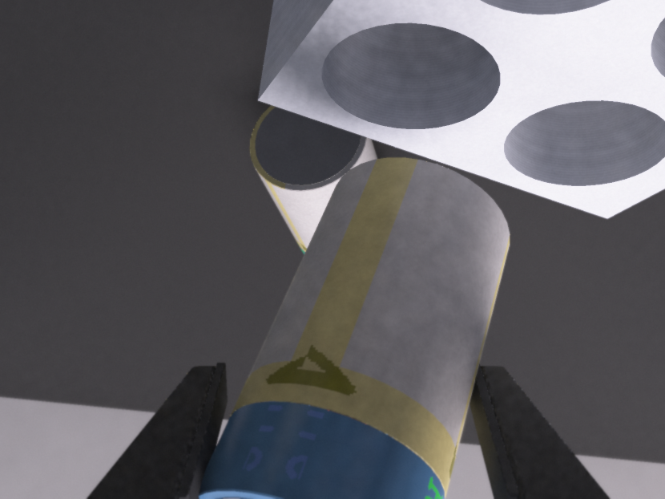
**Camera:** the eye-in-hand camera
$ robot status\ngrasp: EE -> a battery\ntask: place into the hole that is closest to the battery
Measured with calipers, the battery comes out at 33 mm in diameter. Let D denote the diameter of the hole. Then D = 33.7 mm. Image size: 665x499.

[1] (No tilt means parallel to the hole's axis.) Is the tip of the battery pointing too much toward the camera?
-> No

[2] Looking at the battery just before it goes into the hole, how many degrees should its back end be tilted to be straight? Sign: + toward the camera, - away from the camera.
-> -14°

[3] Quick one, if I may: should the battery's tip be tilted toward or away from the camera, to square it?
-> Toward

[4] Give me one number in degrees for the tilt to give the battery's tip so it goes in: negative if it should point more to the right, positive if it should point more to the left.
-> +13°

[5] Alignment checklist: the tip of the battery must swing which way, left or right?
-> left

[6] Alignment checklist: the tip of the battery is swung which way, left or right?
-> right

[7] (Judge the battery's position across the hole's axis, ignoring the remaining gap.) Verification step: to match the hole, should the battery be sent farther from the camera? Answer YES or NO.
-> NO

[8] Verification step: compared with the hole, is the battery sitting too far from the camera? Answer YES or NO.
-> YES

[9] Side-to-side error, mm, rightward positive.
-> 3 mm

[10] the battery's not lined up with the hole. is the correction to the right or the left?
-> to the left

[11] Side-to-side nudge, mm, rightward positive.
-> -3 mm
